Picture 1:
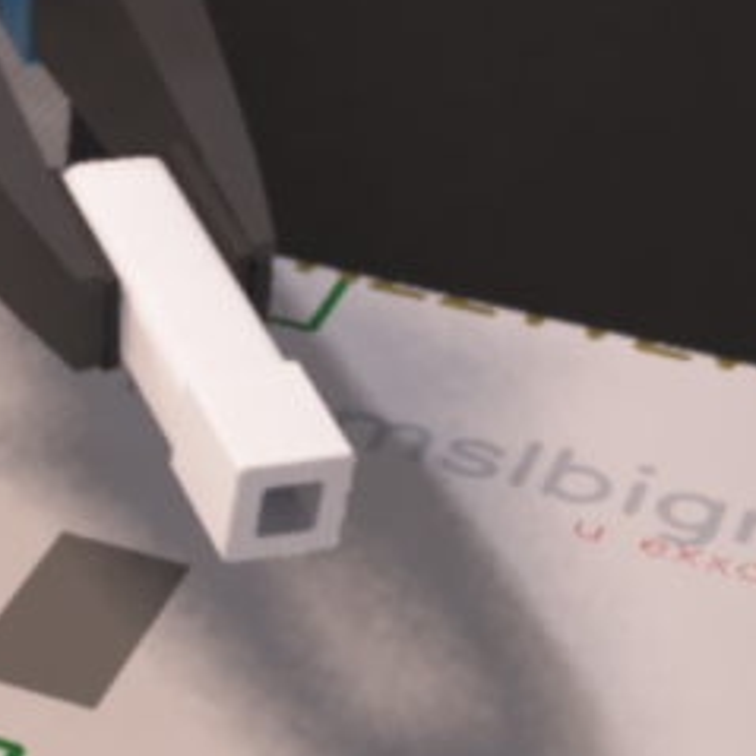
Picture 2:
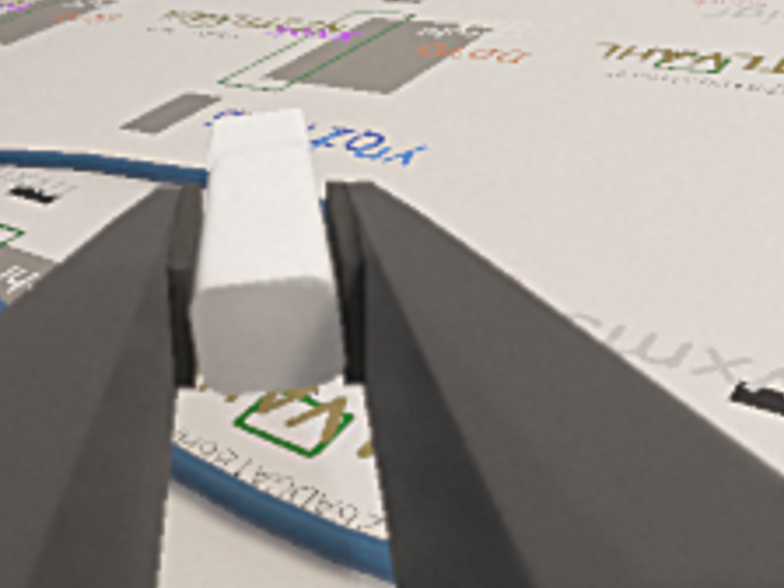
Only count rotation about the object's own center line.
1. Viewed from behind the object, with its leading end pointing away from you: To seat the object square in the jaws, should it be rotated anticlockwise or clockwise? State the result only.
clockwise

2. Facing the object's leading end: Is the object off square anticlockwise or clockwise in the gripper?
clockwise

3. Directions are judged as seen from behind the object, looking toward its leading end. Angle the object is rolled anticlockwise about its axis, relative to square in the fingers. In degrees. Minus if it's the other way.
+6
